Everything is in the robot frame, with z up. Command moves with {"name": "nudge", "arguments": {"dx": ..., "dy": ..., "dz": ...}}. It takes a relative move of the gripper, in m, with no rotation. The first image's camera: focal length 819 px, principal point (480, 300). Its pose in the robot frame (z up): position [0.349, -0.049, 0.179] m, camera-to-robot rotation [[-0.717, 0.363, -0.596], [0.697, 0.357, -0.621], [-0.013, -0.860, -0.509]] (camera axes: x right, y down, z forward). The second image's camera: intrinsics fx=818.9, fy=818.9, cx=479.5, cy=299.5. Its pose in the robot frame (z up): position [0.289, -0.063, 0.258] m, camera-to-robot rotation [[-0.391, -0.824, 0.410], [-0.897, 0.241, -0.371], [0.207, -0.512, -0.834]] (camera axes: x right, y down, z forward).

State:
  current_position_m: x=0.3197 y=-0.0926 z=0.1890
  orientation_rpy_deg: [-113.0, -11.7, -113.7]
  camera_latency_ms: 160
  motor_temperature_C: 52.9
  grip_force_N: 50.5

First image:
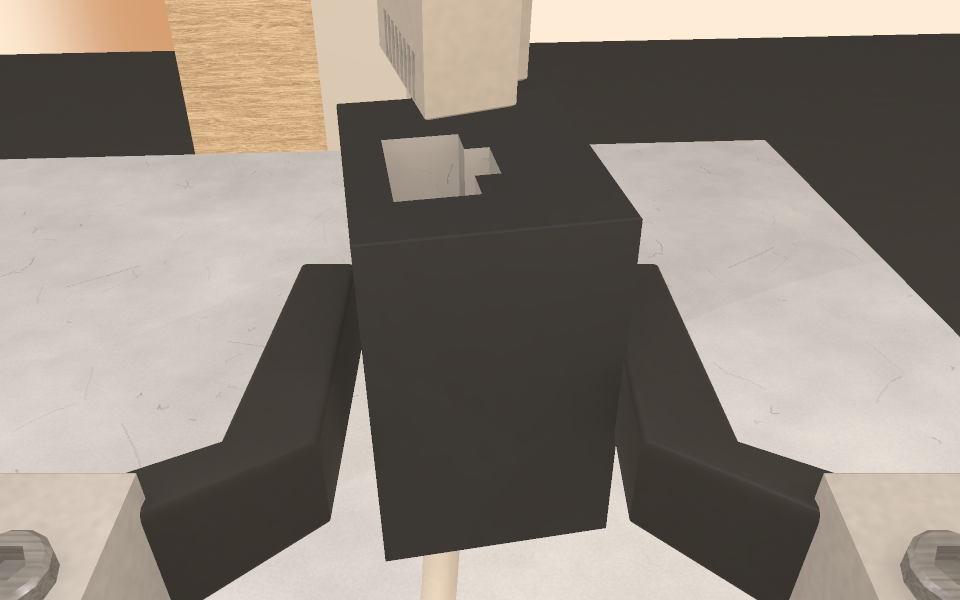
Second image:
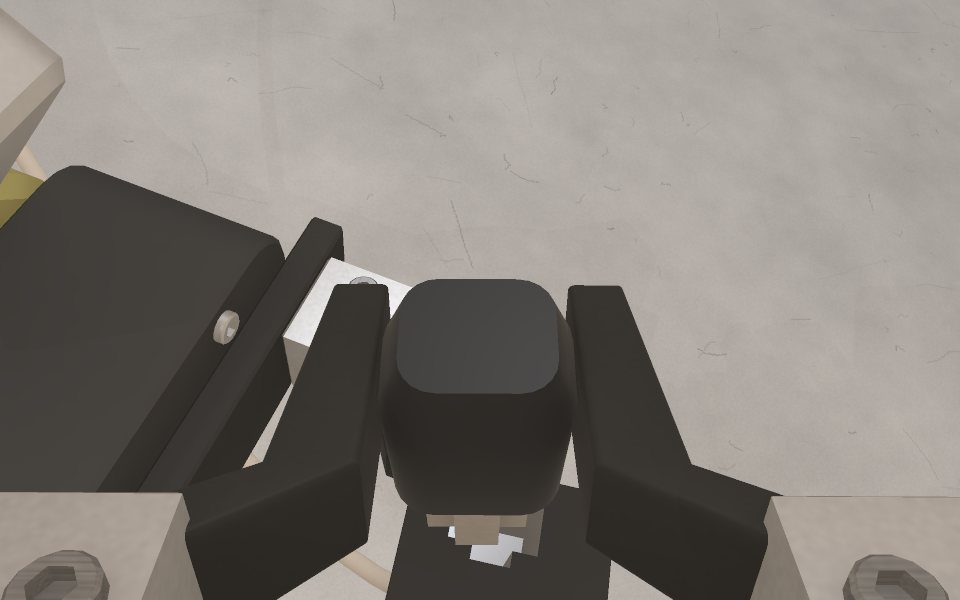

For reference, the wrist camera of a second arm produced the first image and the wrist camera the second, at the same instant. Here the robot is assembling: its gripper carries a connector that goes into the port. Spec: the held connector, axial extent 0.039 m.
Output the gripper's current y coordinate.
-0.0926
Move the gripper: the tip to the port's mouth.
{"name": "nudge", "arguments": {"dx": -0.0016, "dy": -0.0042, "dz": -0.0084}}
